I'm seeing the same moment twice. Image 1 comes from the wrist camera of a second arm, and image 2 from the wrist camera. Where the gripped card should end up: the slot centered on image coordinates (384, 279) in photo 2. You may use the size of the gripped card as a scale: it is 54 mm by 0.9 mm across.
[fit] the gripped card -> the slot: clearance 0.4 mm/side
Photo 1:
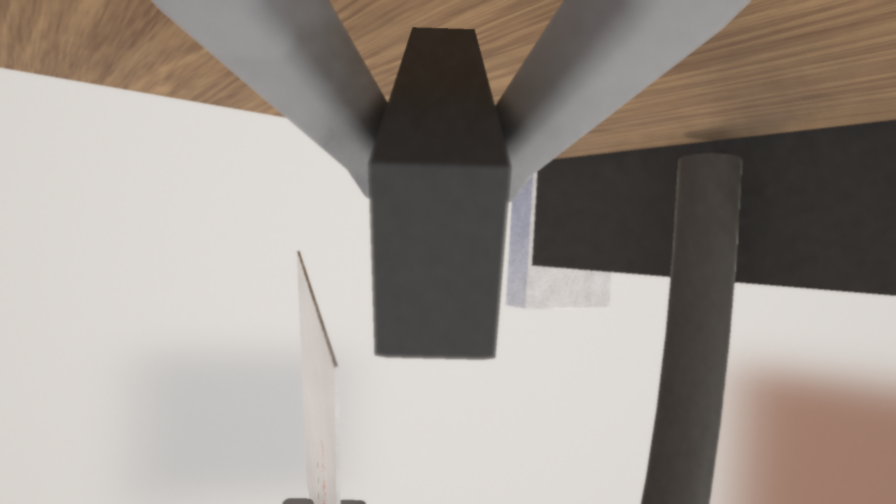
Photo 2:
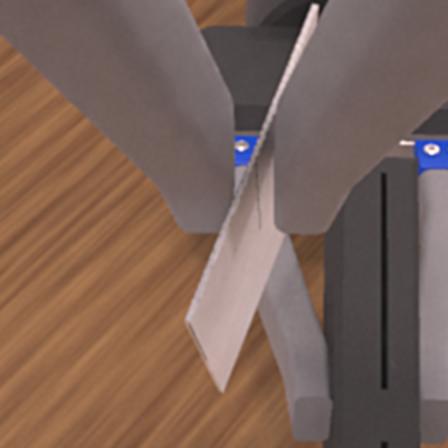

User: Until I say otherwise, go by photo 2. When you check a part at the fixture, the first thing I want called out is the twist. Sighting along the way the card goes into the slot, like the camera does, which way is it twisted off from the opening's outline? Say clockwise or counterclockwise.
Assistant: clockwise

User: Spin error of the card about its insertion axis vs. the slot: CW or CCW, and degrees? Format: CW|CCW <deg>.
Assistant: CW 19.9

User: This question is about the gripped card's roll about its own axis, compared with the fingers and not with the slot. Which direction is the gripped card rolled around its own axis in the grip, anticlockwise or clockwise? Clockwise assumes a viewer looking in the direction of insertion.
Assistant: Clockwise

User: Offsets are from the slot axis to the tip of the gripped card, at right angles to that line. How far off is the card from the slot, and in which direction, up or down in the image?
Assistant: 3.6 mm down

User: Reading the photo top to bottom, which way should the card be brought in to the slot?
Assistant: Toward the top

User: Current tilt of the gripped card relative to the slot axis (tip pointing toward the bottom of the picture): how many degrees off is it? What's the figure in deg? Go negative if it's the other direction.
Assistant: 2.3

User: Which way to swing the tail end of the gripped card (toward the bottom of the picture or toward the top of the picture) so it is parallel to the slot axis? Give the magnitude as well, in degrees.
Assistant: 2.3 deg down
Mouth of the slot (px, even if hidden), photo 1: [444, 274]
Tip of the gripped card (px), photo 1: [314, 299]
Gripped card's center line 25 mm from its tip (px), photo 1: [317, 385]
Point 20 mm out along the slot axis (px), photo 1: [441, 347]
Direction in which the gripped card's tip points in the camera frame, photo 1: [0.07, -0.90, -0.43]
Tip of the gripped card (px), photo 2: [262, 285]
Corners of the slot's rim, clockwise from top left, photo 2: [380, 174], [387, 175], [387, 387], [380, 386]
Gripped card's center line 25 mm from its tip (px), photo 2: [260, 259]
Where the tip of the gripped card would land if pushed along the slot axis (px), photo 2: [262, 293]
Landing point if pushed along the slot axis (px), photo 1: [311, 261]

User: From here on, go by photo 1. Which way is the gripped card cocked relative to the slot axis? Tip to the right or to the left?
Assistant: Right
